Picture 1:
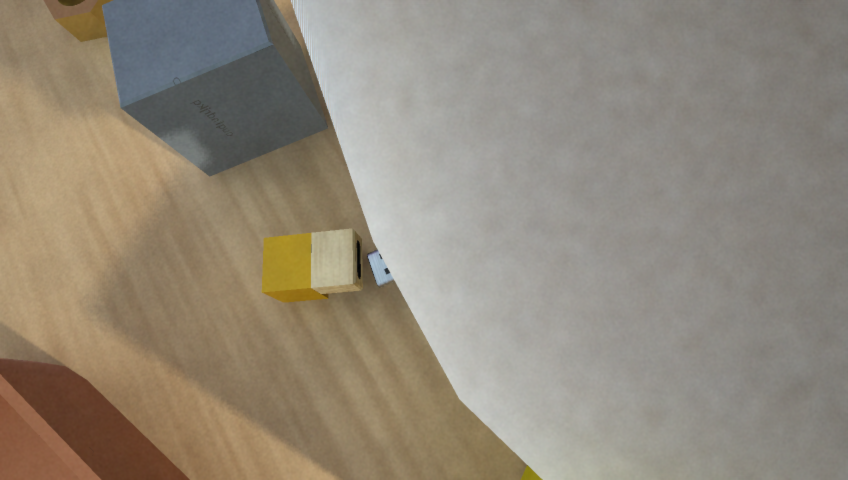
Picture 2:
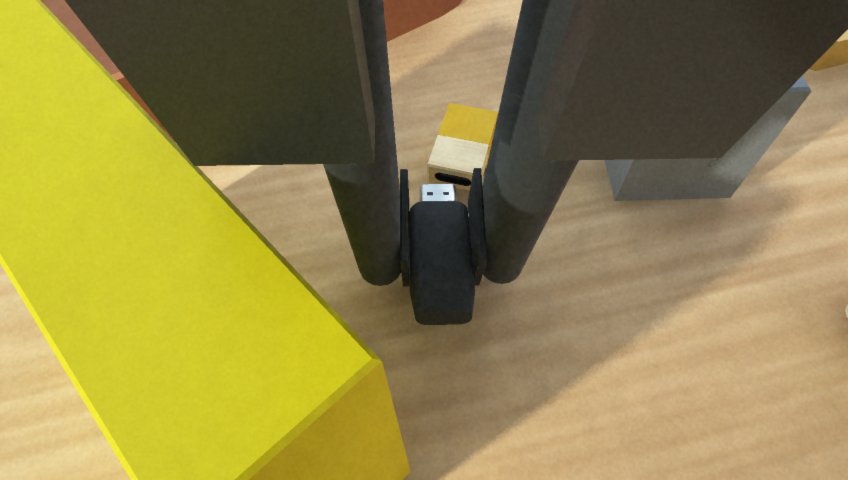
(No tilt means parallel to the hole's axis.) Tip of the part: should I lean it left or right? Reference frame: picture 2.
Right.
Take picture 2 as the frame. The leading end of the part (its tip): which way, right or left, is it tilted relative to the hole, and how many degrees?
Left, 15°
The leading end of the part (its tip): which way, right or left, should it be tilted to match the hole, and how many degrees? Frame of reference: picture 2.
Right, 15°
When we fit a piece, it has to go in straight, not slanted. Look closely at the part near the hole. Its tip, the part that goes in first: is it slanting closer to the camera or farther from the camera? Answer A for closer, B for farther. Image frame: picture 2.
B
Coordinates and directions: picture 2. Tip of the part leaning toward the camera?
No
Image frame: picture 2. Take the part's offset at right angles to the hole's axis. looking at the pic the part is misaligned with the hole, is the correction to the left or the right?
to the right
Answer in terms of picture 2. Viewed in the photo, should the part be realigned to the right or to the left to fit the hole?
Right
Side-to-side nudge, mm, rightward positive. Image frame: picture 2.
3 mm
